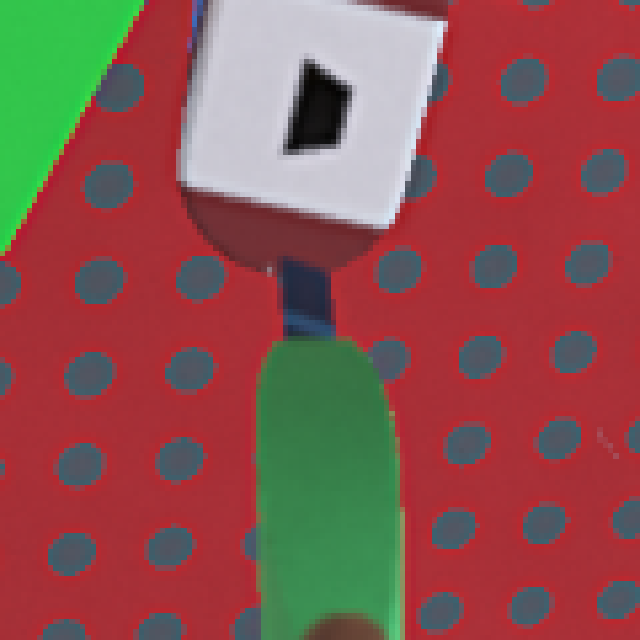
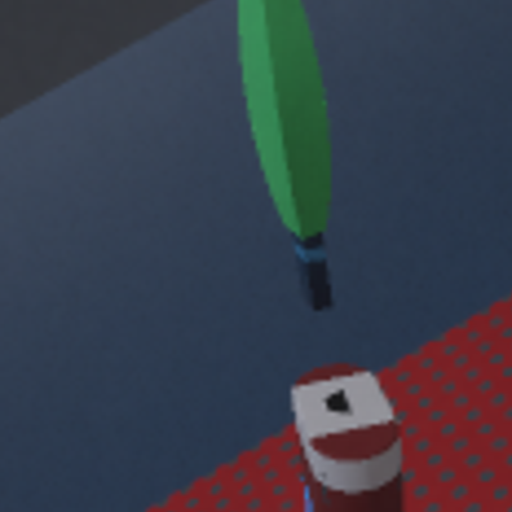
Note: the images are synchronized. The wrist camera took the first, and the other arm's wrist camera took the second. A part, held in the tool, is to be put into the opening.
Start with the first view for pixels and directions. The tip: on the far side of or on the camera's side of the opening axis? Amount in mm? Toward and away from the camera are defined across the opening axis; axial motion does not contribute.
6 mm to the far side
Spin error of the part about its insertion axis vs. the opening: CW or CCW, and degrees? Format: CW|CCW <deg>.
CCW 14.0
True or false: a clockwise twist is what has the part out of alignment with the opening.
False
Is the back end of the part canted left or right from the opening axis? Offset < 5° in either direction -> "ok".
ok
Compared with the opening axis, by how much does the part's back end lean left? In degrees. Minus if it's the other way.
-2.4
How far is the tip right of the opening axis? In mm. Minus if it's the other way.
-1
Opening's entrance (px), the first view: [319, 112]
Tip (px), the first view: [305, 297]
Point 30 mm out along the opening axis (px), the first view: [319, 318]
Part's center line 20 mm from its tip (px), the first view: [320, 457]
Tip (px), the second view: [316, 303]
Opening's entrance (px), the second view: [337, 402]
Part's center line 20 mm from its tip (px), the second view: [296, 171]
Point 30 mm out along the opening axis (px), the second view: [318, 212]
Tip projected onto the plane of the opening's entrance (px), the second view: [324, 381]
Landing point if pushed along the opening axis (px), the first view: [306, 207]
